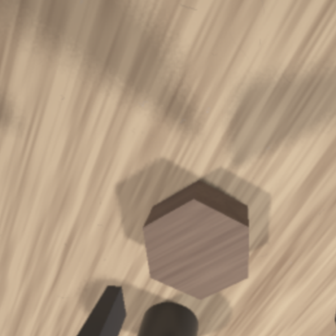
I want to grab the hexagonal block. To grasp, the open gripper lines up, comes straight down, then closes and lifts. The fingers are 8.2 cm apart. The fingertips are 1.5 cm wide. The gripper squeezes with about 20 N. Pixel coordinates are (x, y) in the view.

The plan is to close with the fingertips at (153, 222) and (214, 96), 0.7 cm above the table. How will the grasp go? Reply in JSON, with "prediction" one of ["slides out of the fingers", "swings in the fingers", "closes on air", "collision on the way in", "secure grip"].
{"prediction": "collision on the way in"}
